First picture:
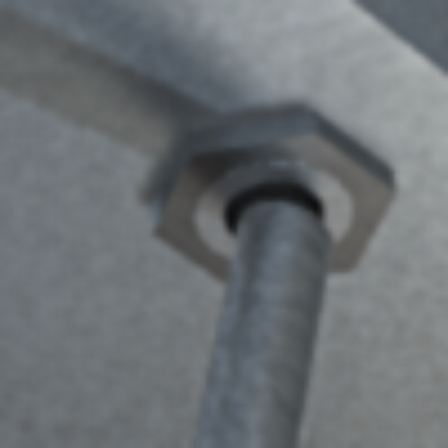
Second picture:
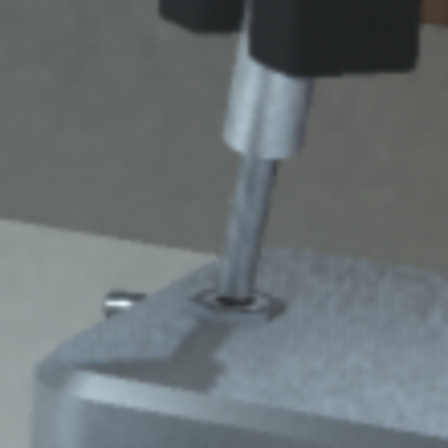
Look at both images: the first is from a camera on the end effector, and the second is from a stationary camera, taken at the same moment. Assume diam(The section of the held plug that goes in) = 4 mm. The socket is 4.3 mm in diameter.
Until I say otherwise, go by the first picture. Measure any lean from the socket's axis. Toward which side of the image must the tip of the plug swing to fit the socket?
Left
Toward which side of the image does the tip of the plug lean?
Right
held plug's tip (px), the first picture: (288, 222)
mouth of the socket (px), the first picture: (274, 213)
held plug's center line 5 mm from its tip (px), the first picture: (267, 331)
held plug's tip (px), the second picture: (233, 294)
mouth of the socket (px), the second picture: (236, 300)
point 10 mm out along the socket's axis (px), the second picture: (242, 206)
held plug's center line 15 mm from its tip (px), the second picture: (257, 166)
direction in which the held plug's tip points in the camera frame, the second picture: [-0.13, 0.83, 0.54]
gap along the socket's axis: 0.0005 m
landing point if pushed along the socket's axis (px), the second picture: (232, 299)
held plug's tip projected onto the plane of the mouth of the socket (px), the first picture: (287, 211)
